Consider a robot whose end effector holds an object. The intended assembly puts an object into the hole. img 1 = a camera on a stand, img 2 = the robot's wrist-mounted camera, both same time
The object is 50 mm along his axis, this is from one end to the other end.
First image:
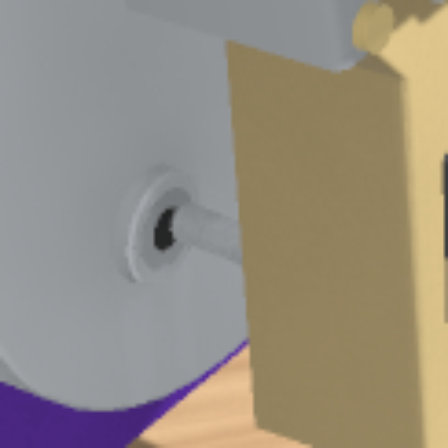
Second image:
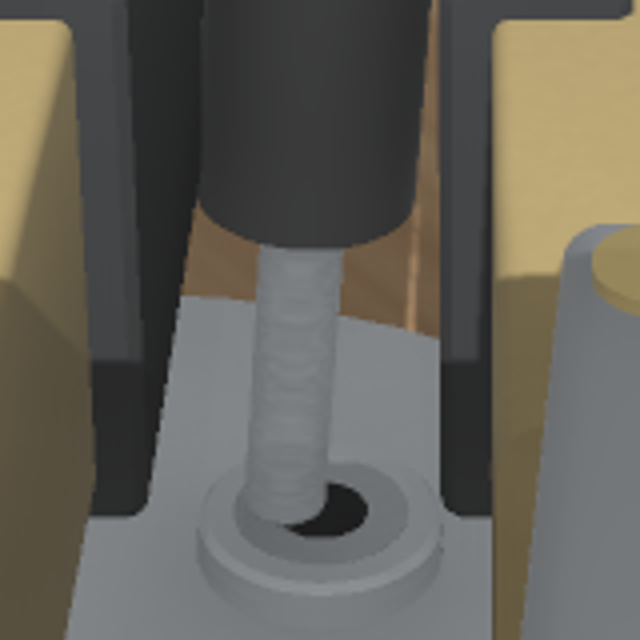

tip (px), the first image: (179, 219)
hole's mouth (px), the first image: (167, 228)
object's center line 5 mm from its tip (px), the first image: (218, 234)
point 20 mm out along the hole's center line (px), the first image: (329, 286)
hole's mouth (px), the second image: (321, 510)
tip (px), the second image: (284, 508)
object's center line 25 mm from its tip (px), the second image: (313, 60)
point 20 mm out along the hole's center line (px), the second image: (329, 156)
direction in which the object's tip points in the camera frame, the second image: [-0.08, 0.93, 0.36]
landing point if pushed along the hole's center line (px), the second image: (284, 511)
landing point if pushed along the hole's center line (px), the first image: (177, 219)
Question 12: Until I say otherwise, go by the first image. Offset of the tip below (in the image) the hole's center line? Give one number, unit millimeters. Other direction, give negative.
-1.3
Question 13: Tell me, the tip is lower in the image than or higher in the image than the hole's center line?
higher
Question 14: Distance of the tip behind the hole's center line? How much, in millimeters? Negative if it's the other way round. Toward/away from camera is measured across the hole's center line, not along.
1.3
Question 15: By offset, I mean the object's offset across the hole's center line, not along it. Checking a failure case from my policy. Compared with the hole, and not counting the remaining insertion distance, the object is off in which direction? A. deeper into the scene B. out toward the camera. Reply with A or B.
A
